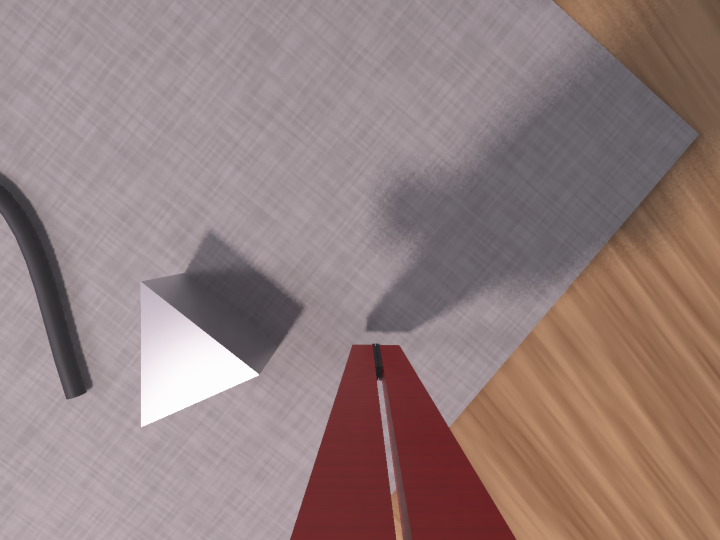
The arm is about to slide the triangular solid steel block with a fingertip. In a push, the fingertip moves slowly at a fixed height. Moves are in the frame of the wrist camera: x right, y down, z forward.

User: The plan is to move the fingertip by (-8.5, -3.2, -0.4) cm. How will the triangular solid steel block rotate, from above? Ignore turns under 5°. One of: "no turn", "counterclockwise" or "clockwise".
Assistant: counterclockwise
